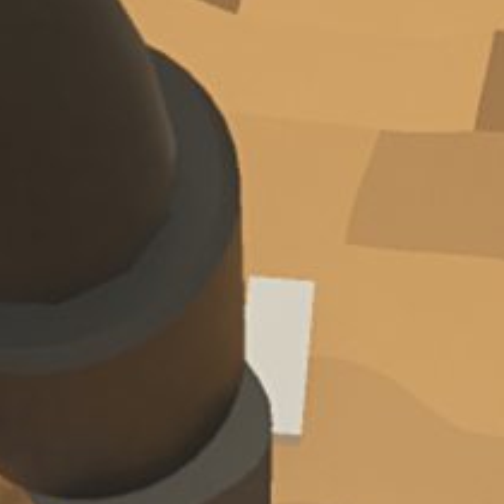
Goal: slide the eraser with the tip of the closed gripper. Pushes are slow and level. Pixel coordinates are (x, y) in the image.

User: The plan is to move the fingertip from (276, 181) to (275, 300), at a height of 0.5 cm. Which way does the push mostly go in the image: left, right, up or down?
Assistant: down

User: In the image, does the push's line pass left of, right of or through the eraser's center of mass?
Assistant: Through it

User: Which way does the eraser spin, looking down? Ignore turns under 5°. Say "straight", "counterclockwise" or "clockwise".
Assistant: straight
